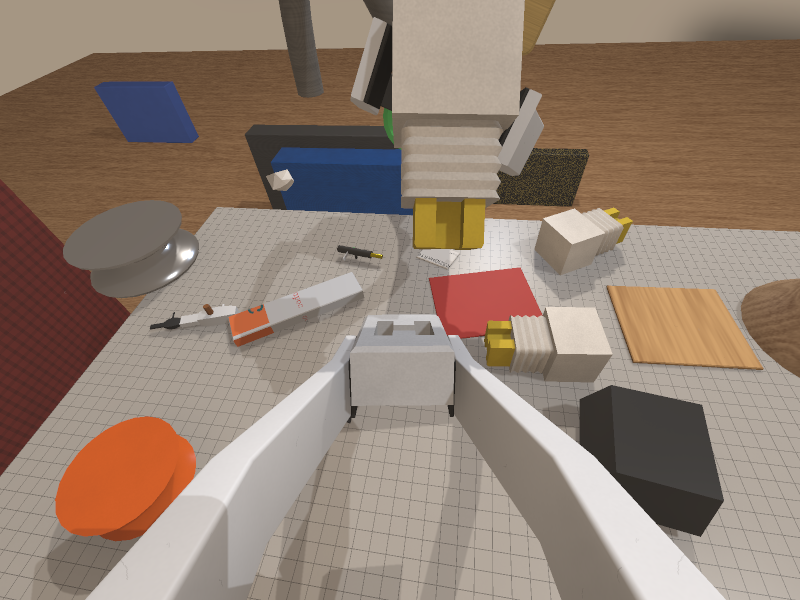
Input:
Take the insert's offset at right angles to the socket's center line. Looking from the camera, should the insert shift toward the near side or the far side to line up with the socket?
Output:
Far side
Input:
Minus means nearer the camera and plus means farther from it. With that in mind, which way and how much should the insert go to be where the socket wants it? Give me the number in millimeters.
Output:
+10.0 mm
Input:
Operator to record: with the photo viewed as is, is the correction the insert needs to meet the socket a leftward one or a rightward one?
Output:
Leftward
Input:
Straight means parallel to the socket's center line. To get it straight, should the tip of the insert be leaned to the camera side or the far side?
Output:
Lean it 4° to the far side.
